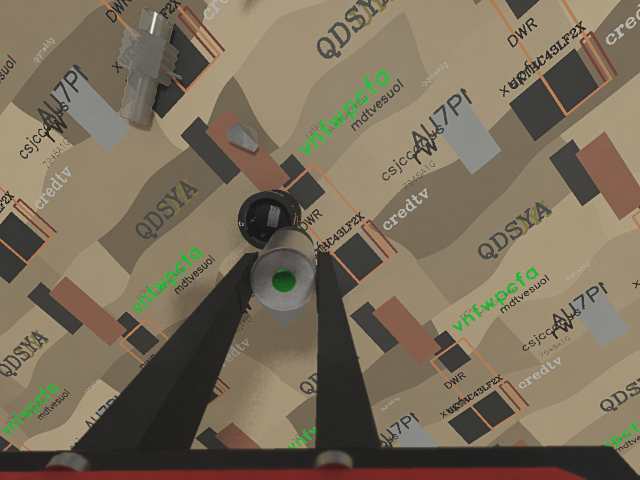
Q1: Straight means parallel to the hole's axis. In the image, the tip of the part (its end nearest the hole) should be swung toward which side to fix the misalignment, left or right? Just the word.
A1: right
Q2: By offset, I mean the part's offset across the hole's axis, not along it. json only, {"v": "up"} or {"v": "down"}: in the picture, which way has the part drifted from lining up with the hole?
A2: {"v": "down"}
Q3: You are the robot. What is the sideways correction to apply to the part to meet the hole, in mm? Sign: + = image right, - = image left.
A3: -15.1 mm
